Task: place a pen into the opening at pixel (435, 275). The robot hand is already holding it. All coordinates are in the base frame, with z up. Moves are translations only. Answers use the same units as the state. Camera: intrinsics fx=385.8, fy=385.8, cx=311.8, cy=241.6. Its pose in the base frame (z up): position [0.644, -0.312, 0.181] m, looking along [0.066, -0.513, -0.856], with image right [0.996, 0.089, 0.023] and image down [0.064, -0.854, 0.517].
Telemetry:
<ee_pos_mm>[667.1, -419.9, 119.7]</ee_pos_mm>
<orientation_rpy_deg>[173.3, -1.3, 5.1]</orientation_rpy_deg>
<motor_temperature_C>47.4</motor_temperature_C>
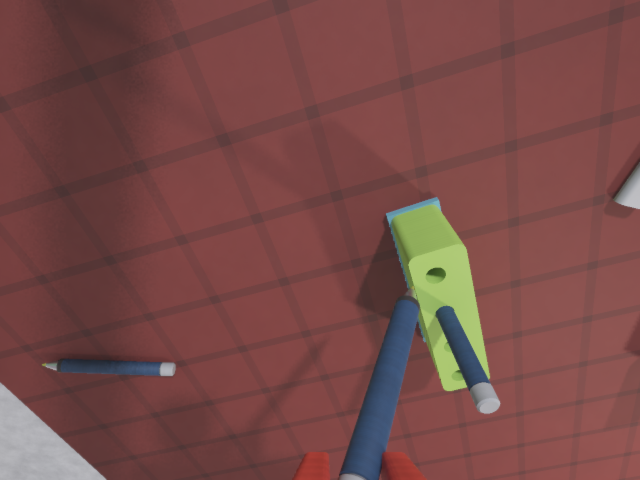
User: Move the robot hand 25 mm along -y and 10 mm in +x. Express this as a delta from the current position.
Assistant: [10.0, -25.0, 0.0]
